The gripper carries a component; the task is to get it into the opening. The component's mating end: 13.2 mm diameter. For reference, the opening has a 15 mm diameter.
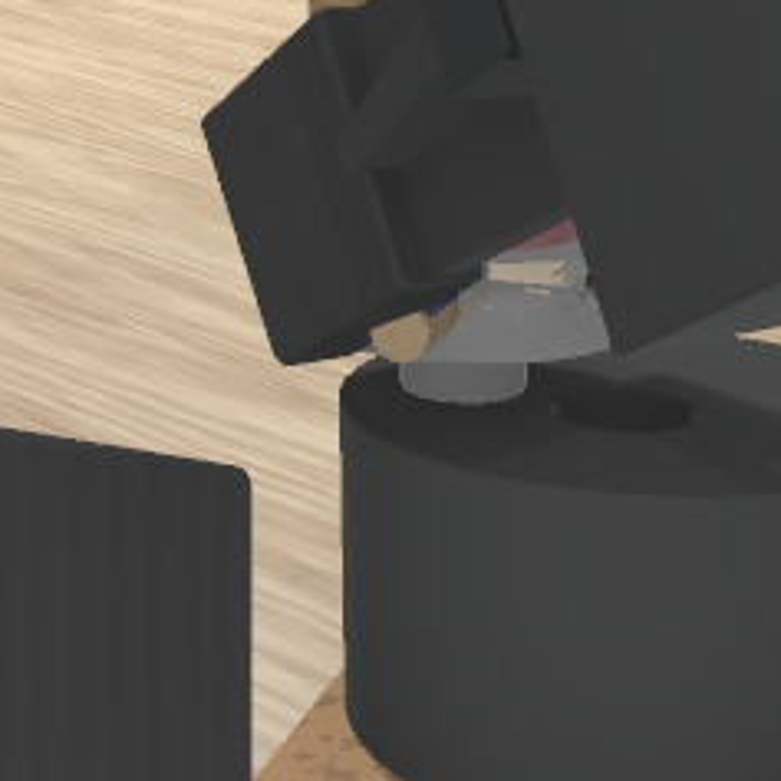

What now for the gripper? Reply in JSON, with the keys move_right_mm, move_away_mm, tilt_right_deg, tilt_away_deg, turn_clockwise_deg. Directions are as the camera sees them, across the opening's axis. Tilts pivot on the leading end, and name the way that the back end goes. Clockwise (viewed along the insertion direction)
{"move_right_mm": 16.7, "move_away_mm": -5.5, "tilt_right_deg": 0, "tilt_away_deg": 0, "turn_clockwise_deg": 0}
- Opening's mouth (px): (624,409)
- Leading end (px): (463,386)
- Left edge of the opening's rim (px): (551,406)
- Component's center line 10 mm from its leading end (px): (465,291)
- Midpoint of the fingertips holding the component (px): (441,221)
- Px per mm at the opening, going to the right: 9.8
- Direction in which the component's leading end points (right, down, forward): [-0.05, 0.91, 0.41]
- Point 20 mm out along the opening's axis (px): (635,210)

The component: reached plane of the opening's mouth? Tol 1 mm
Yes
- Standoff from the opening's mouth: 0.02 cm
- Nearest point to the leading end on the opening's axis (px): (624,407)
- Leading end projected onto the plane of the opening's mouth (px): (463,388)
